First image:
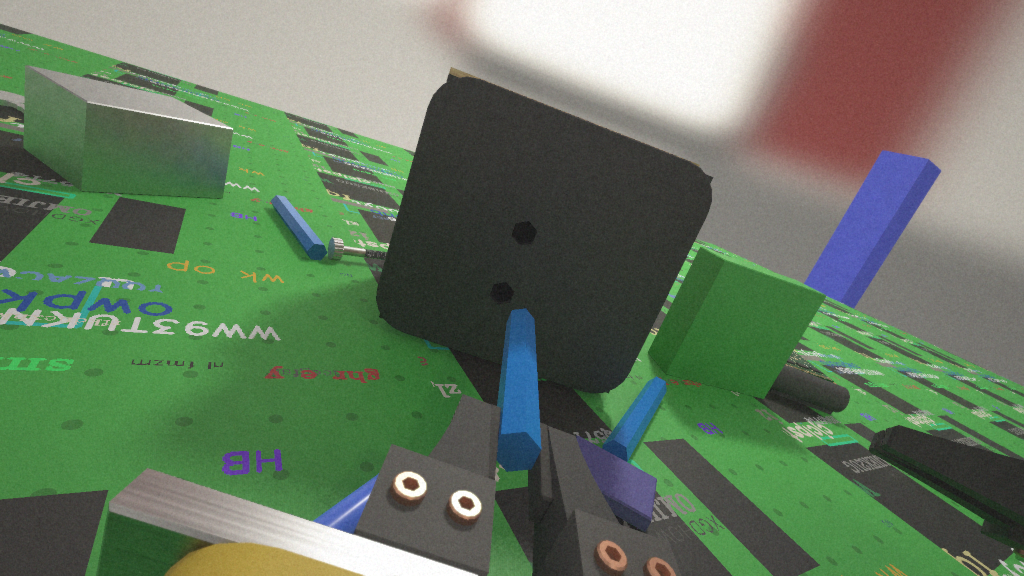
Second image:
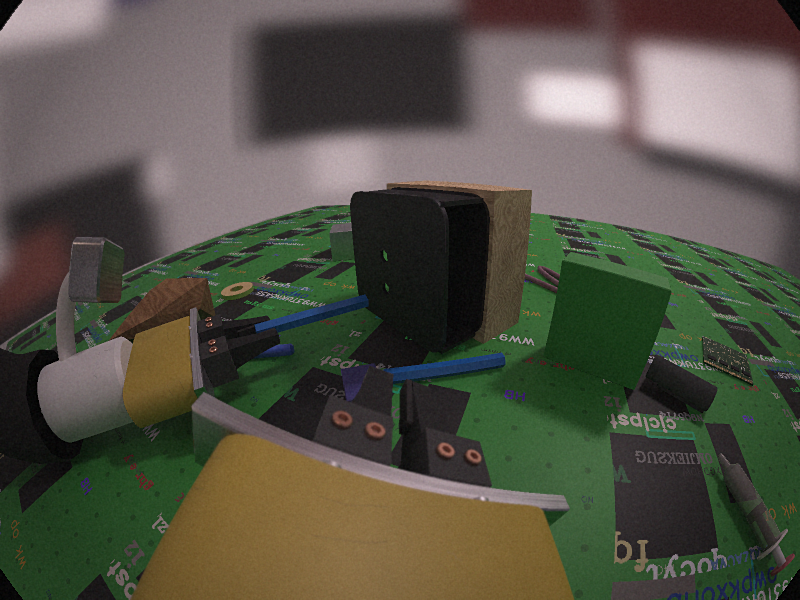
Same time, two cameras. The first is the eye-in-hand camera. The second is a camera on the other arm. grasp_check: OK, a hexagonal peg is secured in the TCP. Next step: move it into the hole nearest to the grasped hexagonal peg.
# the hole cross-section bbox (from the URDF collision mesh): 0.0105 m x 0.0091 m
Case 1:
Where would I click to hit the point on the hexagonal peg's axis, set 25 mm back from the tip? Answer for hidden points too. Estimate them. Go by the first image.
(519, 347)
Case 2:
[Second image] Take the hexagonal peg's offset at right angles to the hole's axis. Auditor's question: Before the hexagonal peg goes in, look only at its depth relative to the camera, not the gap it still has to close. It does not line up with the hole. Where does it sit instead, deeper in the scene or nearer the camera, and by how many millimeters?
Nearer the camera, 7.4 mm
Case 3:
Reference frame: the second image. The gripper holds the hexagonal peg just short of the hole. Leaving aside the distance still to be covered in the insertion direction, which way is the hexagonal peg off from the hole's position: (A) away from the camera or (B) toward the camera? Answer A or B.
B
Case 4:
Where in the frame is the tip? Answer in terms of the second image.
(365, 300)
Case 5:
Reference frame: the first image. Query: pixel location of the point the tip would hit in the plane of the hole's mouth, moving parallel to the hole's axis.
(520, 299)
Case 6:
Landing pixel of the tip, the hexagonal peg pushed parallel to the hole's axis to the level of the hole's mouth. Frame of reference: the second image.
(391, 292)
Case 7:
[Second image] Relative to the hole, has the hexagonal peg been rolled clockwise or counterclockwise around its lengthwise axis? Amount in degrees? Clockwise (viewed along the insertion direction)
3 deg clockwise
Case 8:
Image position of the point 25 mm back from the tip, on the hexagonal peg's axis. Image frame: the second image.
(333, 309)
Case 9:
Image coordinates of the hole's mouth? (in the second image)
(385, 289)
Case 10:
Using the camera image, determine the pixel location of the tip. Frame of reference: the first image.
(520, 320)
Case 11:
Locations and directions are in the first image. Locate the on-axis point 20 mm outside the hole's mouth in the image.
(499, 310)
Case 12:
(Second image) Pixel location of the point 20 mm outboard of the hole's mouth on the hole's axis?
(363, 296)
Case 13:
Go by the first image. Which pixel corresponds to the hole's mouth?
(502, 293)
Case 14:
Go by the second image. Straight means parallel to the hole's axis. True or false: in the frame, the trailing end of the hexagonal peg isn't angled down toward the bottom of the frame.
True
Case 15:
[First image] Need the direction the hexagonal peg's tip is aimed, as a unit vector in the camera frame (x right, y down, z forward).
[0.01, -0.28, 0.96]
